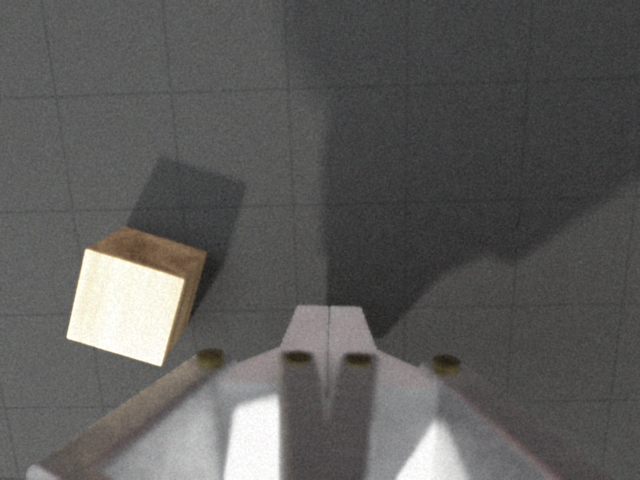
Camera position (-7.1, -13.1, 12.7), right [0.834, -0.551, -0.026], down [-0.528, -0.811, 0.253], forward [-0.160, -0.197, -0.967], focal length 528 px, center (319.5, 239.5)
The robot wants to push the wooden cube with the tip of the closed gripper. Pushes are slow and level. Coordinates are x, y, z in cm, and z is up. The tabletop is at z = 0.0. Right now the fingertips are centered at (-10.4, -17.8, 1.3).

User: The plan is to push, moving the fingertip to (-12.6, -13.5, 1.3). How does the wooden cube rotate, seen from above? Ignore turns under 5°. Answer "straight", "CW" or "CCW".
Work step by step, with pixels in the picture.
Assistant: The push goes from (328, 353) to (141, 252).
In the picture, it goes mostly left.
The center of mass is at (141, 292). Projected to the push's height, it's at (138, 295).
The push's line passes above the center of mass.
Pushing left, above the center of mass, turns it counterclockwise.
Answer: CCW

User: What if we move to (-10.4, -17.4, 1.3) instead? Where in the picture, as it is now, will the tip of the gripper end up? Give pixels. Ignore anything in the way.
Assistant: (316, 336)

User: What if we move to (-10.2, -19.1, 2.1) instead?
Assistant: (363, 408)
